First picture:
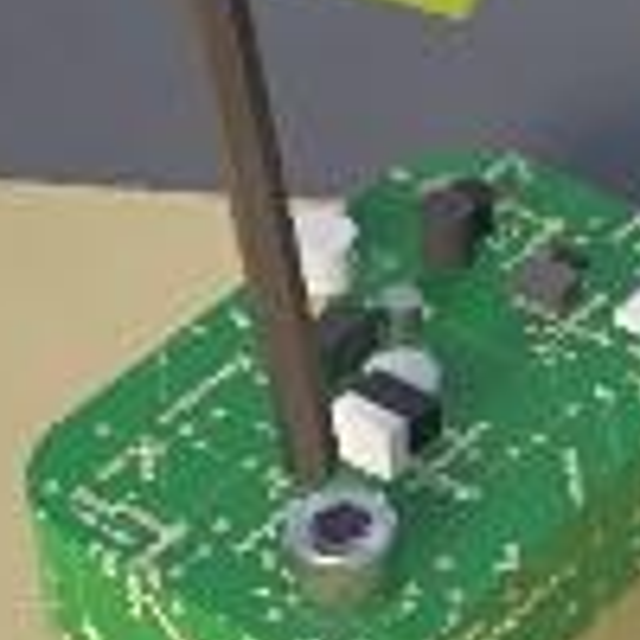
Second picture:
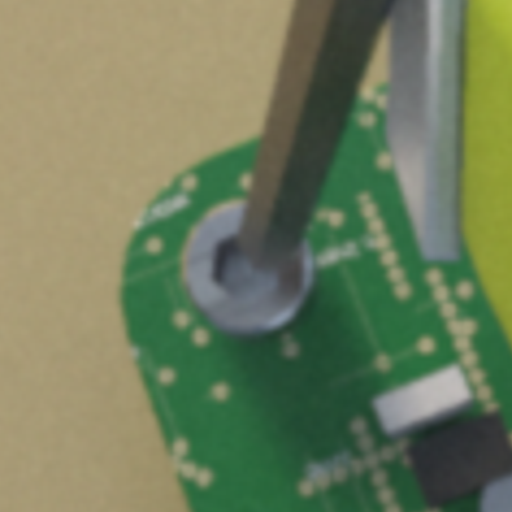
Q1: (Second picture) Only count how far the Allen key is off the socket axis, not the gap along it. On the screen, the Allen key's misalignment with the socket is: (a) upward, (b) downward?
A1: (a) upward
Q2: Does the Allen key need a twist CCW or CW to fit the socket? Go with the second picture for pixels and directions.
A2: It needs a 20° twist CCW.
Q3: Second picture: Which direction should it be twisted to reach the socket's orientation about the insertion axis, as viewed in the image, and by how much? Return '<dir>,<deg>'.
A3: counterclockwise,20
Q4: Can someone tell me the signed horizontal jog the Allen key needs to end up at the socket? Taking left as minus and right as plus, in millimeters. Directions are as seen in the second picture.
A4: -2.5 mm
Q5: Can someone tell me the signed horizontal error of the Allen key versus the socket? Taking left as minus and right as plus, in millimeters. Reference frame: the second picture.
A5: +2.5 mm
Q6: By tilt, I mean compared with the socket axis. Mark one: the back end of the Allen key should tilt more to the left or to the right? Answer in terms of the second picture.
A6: left
